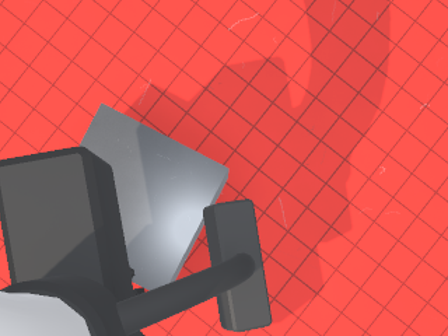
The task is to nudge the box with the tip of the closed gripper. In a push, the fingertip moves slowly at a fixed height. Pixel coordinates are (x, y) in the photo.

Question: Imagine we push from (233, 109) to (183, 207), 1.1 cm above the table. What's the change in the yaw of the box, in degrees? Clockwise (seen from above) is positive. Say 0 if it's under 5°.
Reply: 34

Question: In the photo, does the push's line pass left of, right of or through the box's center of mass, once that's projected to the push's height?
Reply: Right of it

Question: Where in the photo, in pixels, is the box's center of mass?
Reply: (137, 202)
